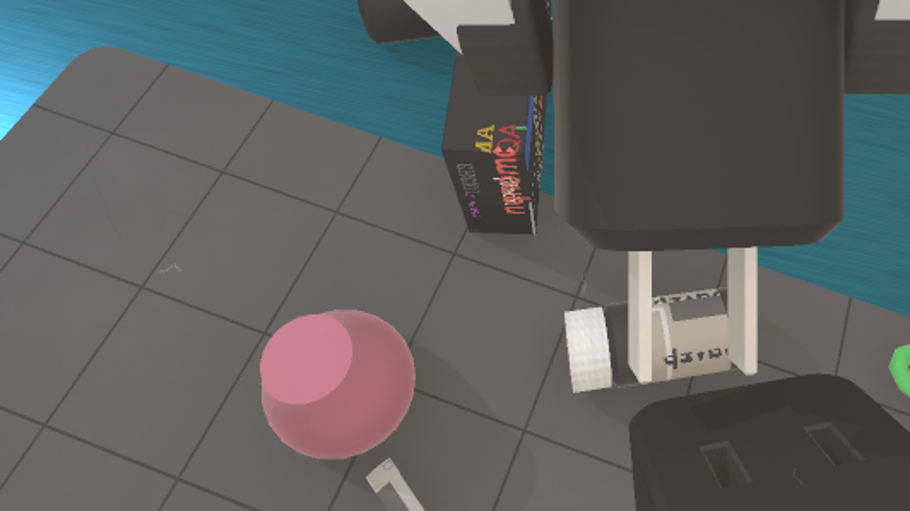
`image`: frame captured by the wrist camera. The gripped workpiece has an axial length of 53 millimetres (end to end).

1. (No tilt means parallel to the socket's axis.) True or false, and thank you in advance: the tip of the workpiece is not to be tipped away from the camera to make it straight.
False
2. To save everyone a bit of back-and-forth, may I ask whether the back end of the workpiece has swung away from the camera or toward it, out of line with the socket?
Away
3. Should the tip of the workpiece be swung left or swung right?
It should be swung right.
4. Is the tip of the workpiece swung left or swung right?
It's swung left.
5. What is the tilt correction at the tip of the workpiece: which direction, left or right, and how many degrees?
Right, 4°
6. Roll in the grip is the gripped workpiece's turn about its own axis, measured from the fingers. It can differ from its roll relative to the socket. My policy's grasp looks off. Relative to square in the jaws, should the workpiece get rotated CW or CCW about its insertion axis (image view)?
CW
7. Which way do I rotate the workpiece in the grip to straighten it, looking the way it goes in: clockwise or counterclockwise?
clockwise
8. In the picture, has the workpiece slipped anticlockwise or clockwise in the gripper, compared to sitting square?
anticlockwise
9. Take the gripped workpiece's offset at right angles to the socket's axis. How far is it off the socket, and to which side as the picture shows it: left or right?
9.4 mm to the left
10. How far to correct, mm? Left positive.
-9.4 mm
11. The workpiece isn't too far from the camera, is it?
Yes, it is.
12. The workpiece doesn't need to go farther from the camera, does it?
No, it doesn't.
